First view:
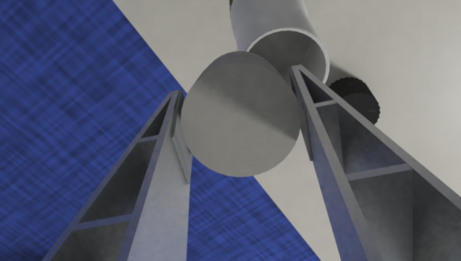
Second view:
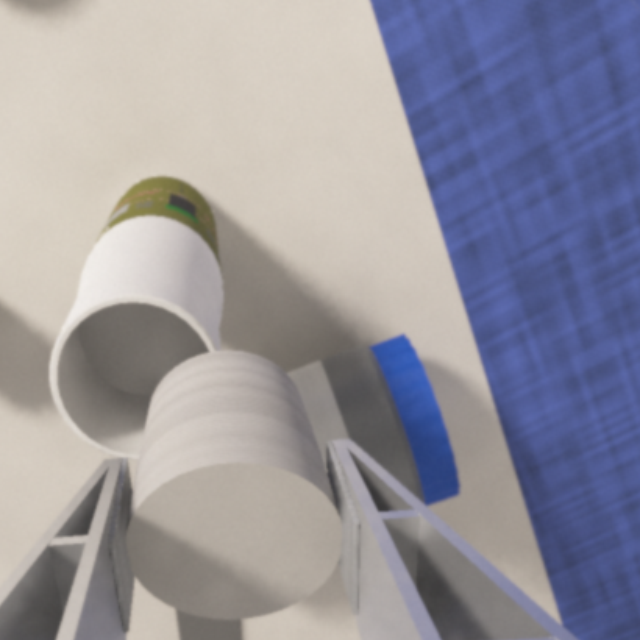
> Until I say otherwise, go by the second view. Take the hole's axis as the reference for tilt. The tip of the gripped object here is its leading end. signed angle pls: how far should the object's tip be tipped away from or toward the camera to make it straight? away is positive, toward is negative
+12°

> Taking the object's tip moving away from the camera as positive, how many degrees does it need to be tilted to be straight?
12°

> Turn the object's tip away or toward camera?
away

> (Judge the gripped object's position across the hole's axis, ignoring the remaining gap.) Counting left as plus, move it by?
16.1 mm

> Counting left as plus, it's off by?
-16.1 mm
